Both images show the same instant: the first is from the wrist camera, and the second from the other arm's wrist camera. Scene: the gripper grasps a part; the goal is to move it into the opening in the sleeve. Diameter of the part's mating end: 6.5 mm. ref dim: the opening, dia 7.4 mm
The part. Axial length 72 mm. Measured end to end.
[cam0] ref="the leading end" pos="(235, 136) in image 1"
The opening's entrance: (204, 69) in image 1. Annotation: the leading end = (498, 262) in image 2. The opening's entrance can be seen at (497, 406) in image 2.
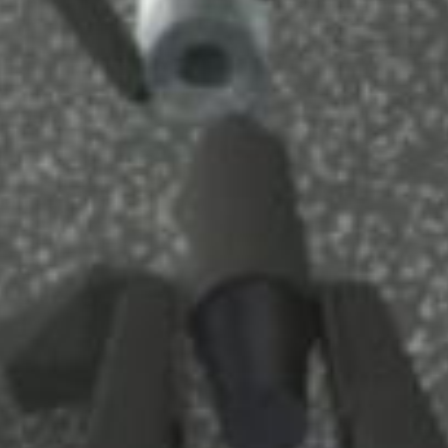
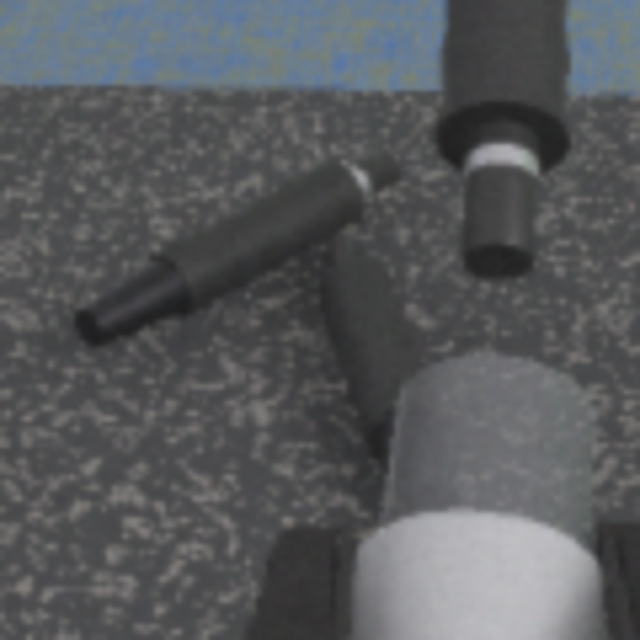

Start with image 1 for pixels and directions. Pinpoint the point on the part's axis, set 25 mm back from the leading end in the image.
(242, 210)
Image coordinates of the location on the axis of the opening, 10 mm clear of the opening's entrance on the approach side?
(204, 97)
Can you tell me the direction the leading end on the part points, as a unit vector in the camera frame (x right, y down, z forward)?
[0.01, -0.15, 0.99]
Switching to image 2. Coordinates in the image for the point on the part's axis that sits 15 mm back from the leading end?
(502, 124)
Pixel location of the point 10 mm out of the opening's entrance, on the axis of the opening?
(508, 303)
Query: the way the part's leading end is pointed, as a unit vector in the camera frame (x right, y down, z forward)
[-0.05, 0.78, -0.62]
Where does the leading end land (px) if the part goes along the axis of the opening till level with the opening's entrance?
(479, 430)
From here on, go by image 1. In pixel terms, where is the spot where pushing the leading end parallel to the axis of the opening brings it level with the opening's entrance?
(231, 85)
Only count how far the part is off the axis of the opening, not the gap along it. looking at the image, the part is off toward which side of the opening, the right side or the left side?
the right side
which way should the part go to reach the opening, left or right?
left
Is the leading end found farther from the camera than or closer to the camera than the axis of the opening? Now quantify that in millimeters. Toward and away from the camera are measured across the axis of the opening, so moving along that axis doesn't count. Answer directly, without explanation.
2.5 mm farther
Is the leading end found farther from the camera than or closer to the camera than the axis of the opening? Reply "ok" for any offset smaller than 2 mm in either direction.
Farther
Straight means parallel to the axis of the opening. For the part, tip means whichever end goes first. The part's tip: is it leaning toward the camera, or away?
away
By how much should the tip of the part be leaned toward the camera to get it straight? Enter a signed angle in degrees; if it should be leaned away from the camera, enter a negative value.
5.0°
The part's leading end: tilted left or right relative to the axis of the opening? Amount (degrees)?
0.6° left
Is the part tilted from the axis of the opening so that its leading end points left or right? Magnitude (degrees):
0.6° left
